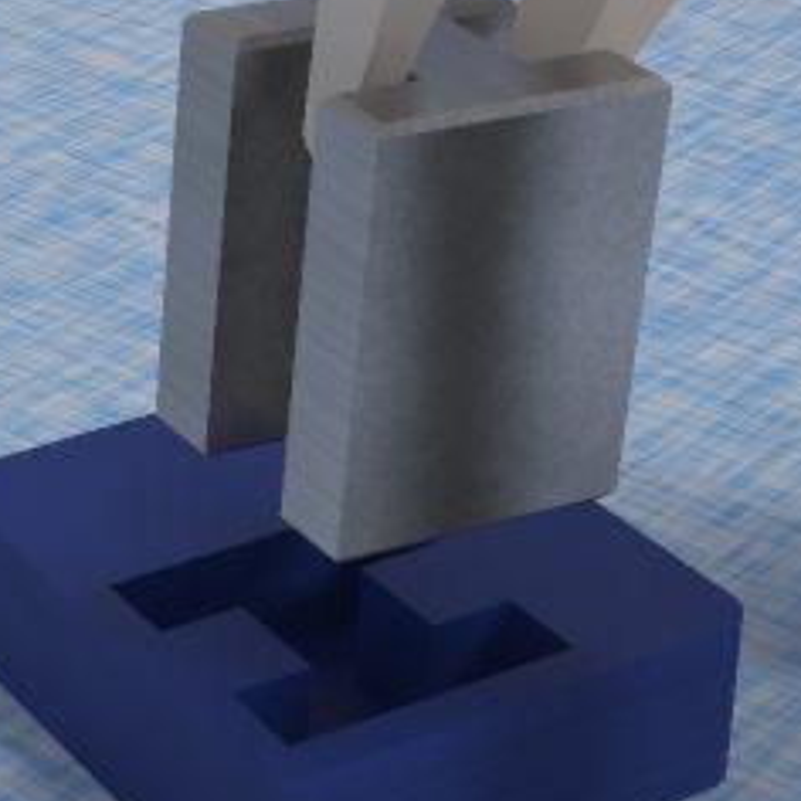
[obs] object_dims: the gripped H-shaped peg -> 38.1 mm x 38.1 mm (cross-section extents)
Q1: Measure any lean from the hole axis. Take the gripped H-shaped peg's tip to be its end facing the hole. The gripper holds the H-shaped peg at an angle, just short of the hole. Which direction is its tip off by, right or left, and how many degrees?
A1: Left, 3 degrees
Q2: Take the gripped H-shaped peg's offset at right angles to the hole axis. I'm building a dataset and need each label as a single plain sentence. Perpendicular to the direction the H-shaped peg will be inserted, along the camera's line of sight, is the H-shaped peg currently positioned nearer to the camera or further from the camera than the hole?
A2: It is positioned further from the camera.
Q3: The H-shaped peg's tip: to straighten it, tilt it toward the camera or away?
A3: Away, by 2°.
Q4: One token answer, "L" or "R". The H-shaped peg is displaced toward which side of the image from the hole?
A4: R
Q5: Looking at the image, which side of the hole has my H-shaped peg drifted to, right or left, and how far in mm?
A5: Right, 4 mm
